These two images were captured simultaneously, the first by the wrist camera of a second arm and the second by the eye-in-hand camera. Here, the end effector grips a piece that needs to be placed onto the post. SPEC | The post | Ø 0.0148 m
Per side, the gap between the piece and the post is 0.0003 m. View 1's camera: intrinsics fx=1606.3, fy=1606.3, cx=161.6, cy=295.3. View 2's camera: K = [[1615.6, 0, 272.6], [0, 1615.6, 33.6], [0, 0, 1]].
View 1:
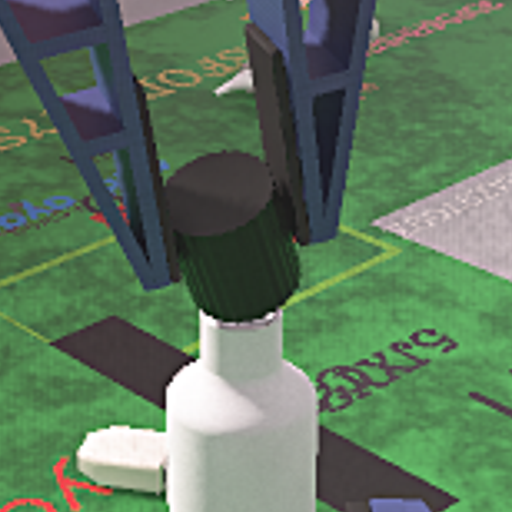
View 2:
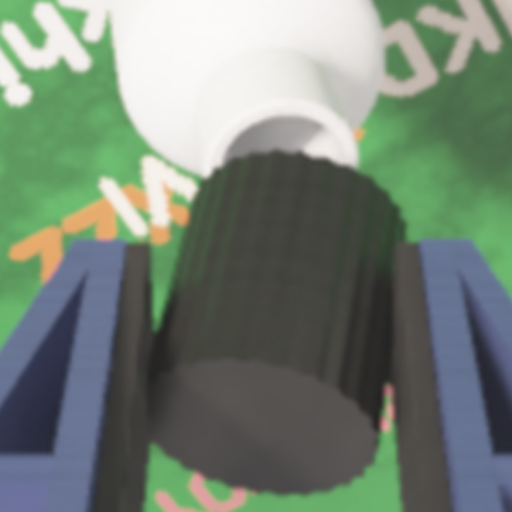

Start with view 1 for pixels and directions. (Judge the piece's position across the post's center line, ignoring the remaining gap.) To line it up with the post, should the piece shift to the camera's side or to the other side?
the other side
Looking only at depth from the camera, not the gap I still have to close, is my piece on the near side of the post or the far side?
It's on the near side.
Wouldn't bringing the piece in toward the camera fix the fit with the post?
No
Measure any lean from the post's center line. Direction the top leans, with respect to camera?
Toward the camera.
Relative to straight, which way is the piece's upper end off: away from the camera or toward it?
Its upper end is off toward the camera.
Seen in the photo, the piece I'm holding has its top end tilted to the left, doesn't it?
Yes
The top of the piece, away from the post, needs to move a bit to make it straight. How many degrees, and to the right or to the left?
13° to the right
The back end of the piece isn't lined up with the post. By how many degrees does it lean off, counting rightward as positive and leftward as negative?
-13°
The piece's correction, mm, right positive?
-0.9 mm
